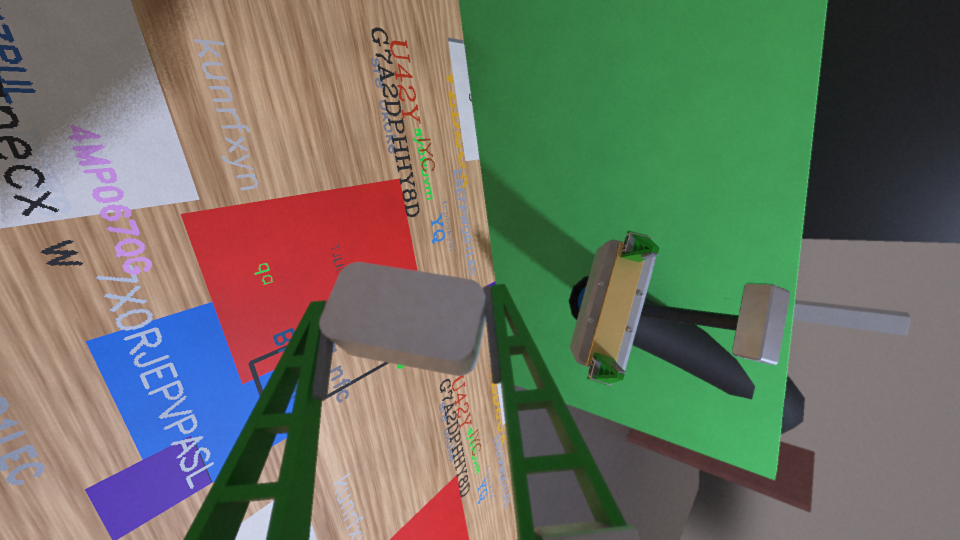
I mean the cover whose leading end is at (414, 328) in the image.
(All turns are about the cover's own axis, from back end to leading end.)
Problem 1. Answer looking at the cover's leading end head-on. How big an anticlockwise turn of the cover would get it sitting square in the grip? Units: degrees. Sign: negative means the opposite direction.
-16
